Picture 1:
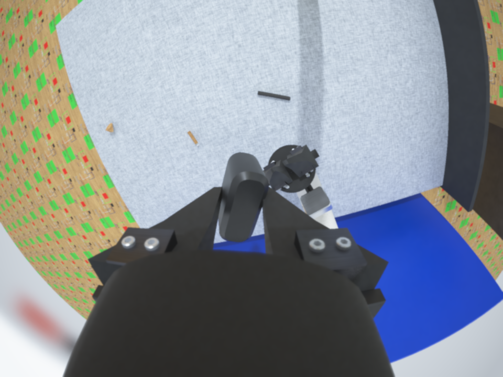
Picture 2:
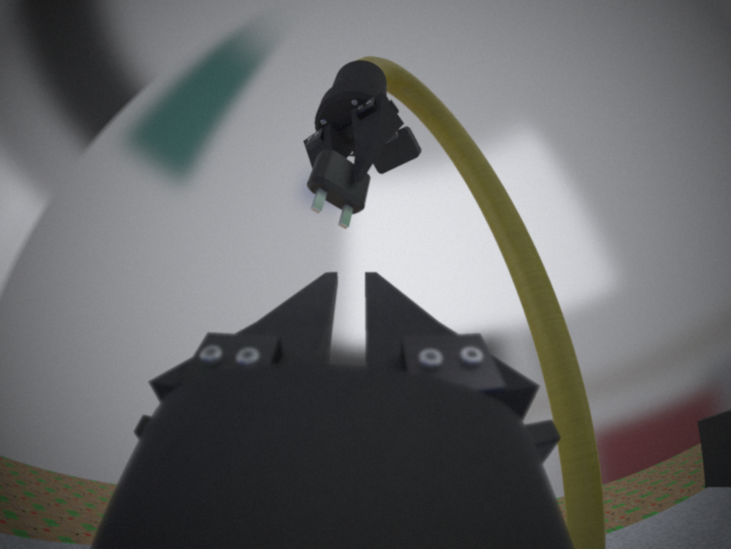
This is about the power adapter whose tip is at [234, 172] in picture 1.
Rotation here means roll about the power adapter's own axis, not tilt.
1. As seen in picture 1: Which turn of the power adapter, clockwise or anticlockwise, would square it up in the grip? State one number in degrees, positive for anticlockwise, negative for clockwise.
16

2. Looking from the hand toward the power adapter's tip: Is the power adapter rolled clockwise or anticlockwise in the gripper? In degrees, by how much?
16° clockwise
